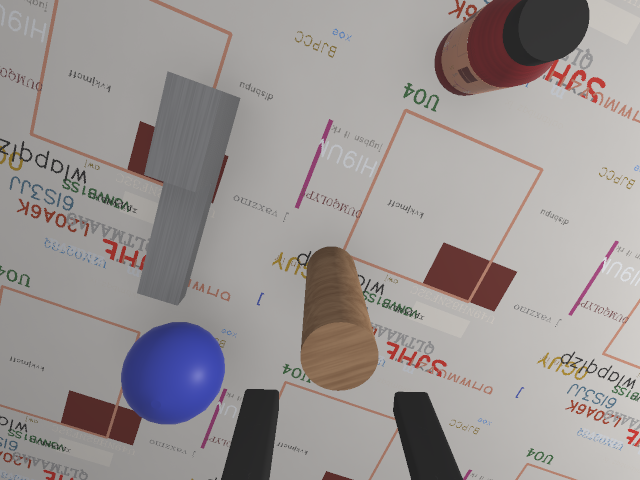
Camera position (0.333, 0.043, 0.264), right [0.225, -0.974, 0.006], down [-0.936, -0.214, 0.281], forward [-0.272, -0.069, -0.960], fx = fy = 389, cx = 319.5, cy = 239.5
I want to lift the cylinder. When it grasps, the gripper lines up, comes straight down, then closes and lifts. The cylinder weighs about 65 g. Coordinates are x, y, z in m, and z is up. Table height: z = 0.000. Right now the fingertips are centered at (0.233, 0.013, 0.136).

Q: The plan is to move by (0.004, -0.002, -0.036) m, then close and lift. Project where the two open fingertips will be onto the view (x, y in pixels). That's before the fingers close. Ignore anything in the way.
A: (291, 344) and (385, 346)

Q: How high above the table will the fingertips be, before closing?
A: 0.099 m

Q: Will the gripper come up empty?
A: No

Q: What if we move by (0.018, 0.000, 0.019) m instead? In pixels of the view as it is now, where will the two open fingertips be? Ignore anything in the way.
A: (284, 394) and (419, 396)

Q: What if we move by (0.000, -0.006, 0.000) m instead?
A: (294, 403) and (408, 405)
